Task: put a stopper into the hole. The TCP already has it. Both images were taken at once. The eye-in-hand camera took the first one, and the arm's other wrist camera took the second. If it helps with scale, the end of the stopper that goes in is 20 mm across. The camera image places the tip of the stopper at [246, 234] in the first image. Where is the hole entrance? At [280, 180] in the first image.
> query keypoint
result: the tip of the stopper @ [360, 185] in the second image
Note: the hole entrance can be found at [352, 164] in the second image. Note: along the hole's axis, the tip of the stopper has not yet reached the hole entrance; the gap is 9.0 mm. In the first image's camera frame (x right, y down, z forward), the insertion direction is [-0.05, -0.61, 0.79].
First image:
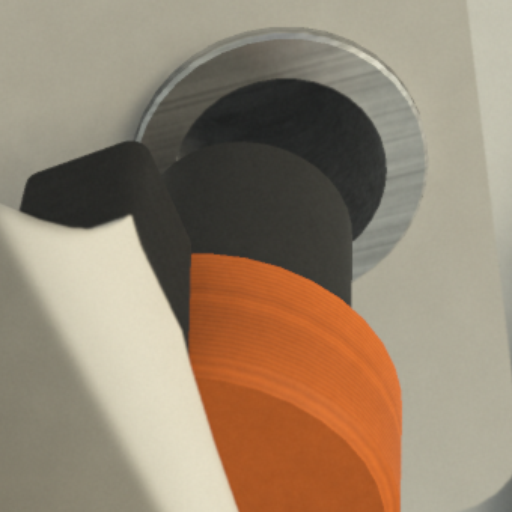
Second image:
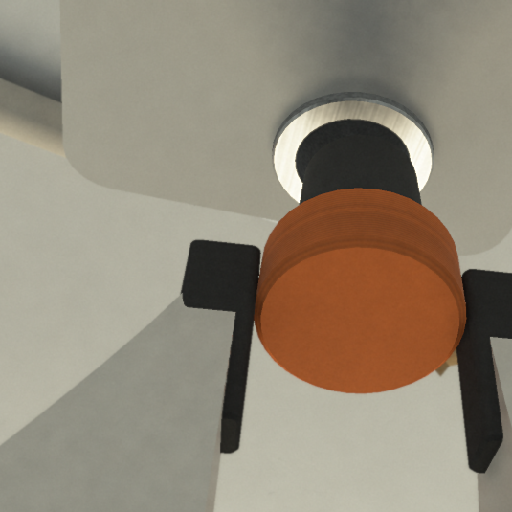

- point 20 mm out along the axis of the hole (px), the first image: [302, 293]
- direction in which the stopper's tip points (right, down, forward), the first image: [0.12, -0.68, 0.73]
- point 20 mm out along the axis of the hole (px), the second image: [351, 250]
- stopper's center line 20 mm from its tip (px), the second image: [360, 260]
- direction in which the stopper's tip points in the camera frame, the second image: [0.00, -0.64, 0.77]
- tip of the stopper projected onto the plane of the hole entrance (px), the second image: [360, 149]
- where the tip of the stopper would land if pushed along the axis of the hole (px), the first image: [239, 187]

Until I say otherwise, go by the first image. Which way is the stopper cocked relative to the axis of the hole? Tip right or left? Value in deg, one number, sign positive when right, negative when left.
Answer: 11

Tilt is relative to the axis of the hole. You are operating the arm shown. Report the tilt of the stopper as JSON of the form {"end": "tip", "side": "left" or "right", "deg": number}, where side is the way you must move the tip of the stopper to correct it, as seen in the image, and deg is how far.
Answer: {"end": "tip", "side": "left", "deg": 11}

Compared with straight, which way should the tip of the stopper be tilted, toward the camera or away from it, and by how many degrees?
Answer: Away from the camera, 4°

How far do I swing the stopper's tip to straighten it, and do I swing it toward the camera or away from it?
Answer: 4°, away from the camera

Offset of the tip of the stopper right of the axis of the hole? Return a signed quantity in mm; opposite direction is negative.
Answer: -3.9

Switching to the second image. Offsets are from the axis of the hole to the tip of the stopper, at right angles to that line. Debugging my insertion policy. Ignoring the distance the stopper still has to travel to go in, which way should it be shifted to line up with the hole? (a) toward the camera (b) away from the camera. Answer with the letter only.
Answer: b
